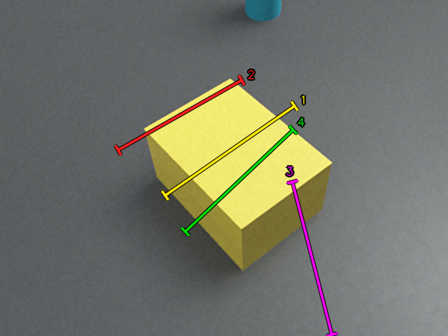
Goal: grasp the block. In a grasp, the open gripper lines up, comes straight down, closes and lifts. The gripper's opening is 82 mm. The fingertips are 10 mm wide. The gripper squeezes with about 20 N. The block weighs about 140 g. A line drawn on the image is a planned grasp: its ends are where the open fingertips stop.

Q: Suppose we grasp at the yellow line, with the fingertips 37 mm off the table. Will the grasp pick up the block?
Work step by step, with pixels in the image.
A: Open fingertips: (165, 195) and (294, 105)
Way in: clear.
The fingers overlap it by 3 mm from their tips.
Width at the pads: 54 mm
Once gripped, the pads press on it head-on.
Weight: about 140 g
Center of mass: (236, 170), 1 mm horizontally from the middle of where it's gripped
The pads can hold that.
Answer: Yes
